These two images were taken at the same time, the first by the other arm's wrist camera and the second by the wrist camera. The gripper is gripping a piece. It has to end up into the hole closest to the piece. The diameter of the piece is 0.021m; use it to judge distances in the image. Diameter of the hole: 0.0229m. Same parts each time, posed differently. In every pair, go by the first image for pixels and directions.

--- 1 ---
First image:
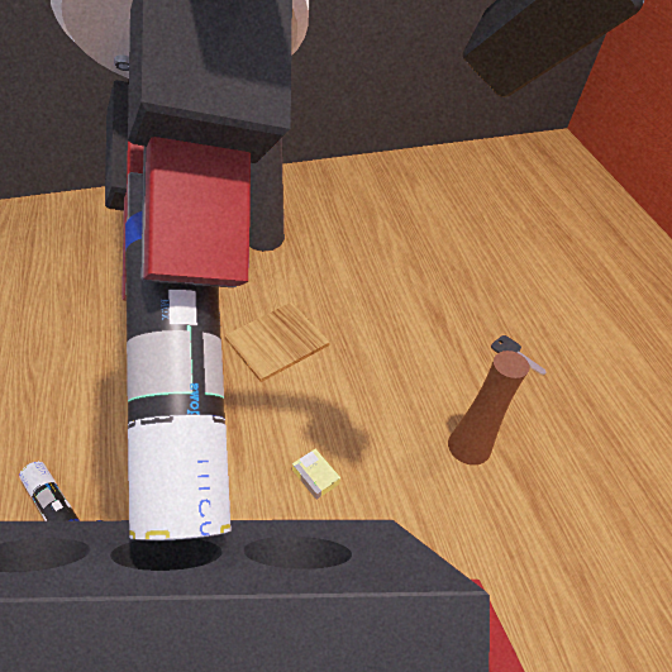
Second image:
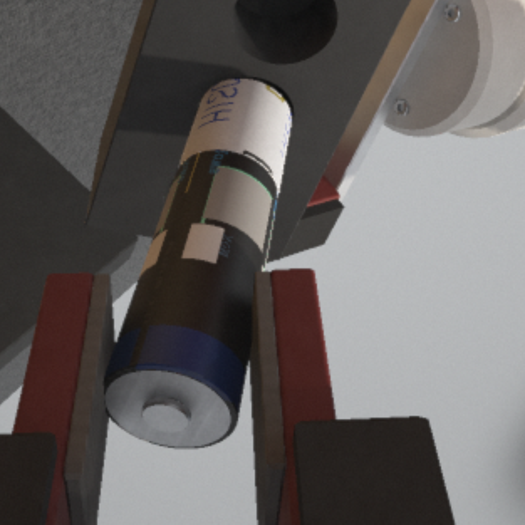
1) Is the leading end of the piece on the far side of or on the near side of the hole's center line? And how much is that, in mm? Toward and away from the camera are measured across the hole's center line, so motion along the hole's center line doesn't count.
1 mm to the far side
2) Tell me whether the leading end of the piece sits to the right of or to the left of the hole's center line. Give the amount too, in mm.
3 mm right
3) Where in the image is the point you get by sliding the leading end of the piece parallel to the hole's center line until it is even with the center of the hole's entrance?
(180, 550)
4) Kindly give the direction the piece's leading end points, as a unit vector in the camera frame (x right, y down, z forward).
[0.06, 0.98, -0.21]

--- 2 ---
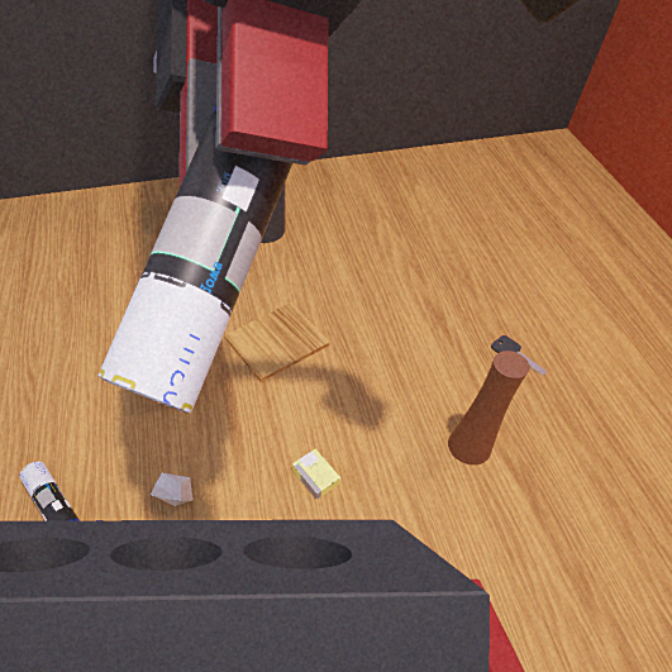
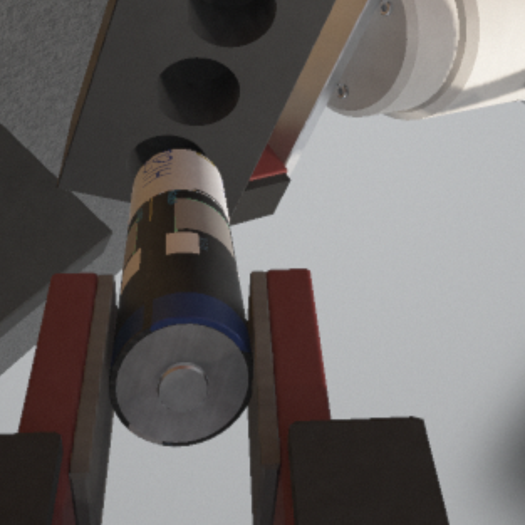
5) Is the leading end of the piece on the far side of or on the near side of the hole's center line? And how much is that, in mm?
3 mm to the far side
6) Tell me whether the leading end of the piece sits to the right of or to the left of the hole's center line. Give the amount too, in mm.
5 mm left
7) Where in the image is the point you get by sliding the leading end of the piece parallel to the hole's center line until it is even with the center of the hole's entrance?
(141, 548)
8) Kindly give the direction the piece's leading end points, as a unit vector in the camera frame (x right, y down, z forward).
[-0.37, 0.92, -0.13]

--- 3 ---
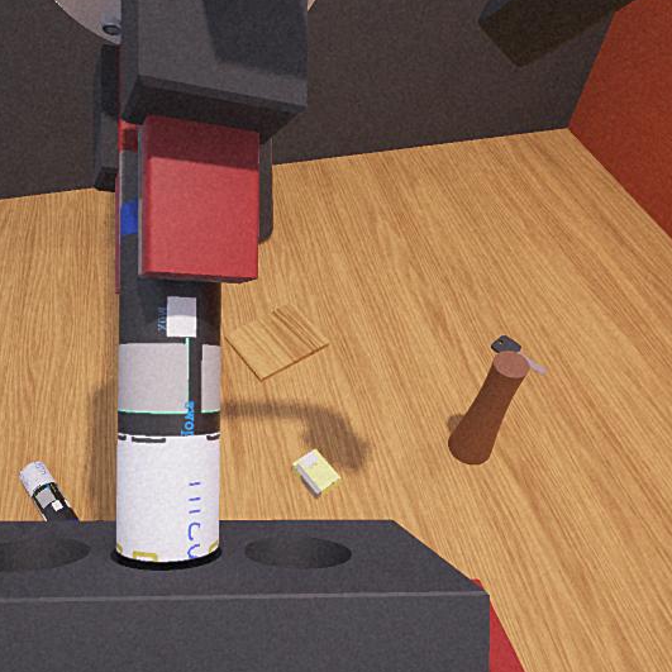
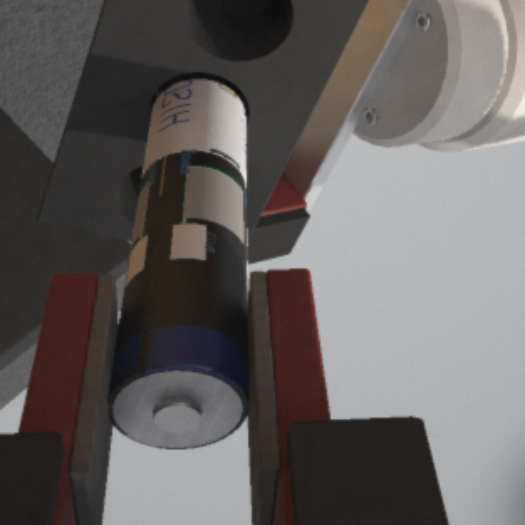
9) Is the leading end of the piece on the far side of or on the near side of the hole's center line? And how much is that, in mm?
0 mm
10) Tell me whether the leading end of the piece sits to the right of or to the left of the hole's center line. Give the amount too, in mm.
0 mm
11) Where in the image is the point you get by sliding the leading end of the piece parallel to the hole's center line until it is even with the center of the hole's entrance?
(167, 552)
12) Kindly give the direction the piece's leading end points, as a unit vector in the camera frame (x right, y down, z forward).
[-0.01, 1.00, -0.01]
